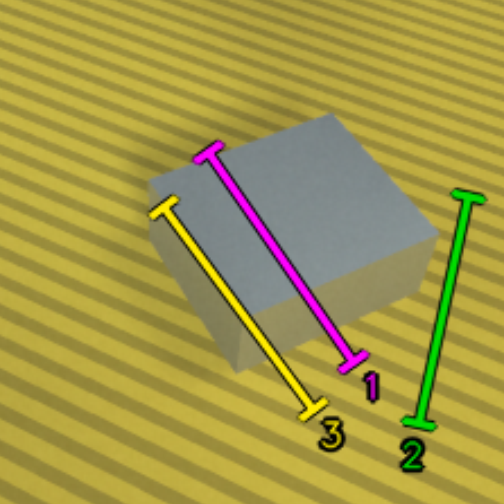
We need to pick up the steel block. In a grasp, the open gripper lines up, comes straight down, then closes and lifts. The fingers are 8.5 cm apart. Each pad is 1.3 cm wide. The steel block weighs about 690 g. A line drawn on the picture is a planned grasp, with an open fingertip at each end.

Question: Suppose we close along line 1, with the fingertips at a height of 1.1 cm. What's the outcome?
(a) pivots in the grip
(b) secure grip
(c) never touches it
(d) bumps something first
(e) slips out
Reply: b
